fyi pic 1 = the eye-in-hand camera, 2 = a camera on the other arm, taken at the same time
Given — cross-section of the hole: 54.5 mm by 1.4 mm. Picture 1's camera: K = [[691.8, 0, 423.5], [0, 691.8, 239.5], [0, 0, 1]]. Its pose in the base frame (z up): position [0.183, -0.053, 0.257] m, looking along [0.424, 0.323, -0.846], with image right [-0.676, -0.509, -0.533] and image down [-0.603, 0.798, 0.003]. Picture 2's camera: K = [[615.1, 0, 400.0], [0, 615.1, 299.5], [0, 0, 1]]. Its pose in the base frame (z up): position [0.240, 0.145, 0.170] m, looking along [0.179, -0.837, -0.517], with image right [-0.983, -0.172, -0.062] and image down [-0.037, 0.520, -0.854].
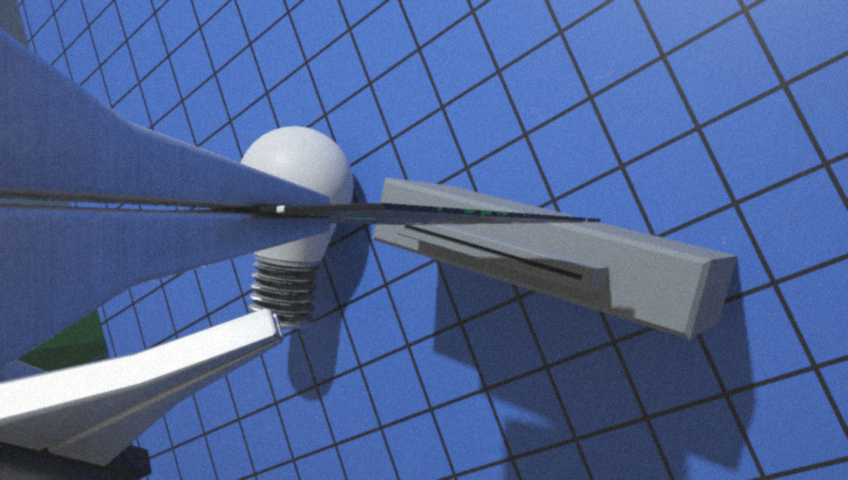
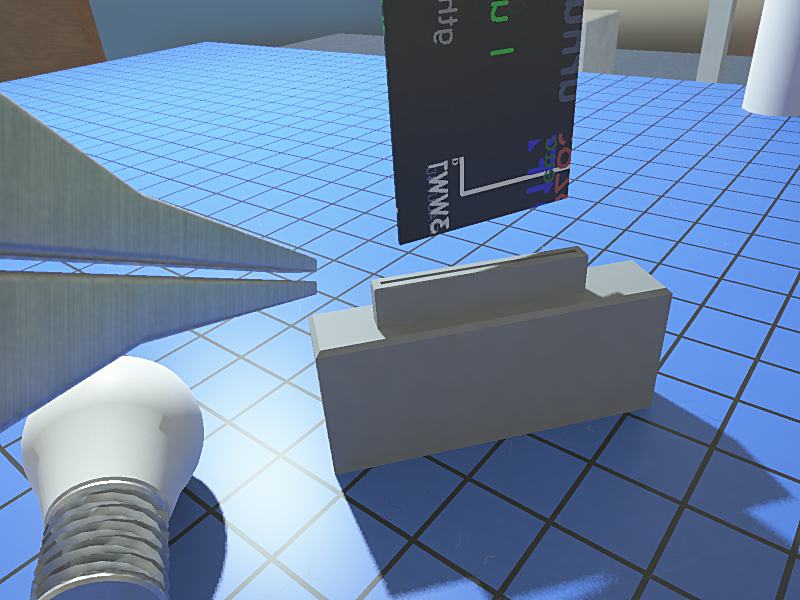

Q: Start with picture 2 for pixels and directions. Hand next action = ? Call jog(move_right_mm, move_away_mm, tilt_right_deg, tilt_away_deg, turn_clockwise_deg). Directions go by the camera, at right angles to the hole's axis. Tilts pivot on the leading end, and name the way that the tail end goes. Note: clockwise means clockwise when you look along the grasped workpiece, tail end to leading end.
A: jog(-1.7, -9.8, 0, 0, 14)
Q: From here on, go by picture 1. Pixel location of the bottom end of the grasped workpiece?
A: [494, 222]
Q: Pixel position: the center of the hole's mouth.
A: [486, 249]
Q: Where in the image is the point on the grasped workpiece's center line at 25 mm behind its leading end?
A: [444, 220]
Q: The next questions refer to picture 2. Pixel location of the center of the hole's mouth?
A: [480, 266]
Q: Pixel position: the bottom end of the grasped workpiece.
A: [487, 220]
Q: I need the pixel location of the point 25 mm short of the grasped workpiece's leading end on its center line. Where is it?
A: [488, 128]
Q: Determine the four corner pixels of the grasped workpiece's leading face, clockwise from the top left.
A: [403, 243], [561, 198], [563, 199], [404, 244]
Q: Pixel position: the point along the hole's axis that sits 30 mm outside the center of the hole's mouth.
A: [481, 156]
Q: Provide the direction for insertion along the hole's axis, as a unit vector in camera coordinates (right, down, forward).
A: [0.06, 0.85, 0.52]
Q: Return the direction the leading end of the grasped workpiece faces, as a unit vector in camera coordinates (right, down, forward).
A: [0.06, 0.85, 0.52]
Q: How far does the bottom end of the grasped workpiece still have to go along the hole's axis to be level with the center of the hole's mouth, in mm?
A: 9 mm
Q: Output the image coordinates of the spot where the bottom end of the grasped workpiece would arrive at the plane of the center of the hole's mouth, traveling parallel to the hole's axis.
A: [487, 249]
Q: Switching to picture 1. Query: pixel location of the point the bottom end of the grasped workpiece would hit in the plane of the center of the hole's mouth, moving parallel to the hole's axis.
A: [510, 222]
